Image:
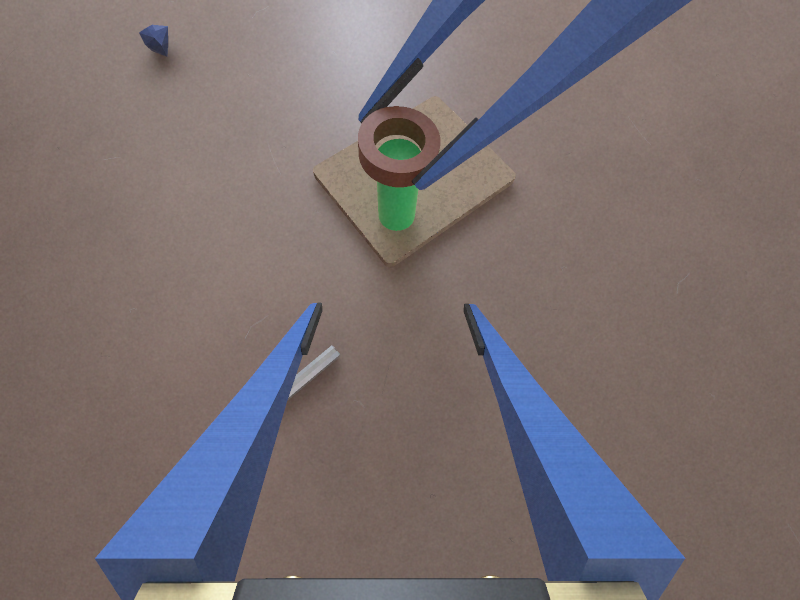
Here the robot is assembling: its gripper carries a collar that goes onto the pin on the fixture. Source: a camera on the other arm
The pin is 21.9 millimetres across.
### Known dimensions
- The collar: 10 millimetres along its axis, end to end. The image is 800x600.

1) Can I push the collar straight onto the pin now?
Not yet. Swing the collar's top 3° to the left, pivoting on its lower end. Move the collar 0.6 mm to the right and 0.9 mm toward the viewer. Then guide it straight on.

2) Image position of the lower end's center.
(397,154)

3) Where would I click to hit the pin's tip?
(399,157)

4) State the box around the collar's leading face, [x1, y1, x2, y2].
[358, 123, 436, 187]

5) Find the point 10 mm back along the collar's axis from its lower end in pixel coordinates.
(399,139)

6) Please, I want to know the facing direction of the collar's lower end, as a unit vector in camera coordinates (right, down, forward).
[-0.07, 0.34, 0.94]

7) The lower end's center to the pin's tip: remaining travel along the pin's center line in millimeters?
1.0 mm

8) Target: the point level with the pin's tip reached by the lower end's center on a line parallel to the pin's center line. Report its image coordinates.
(397,156)

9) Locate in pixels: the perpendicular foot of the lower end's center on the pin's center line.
(399,156)

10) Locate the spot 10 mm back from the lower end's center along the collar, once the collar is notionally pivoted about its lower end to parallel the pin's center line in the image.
(398,139)
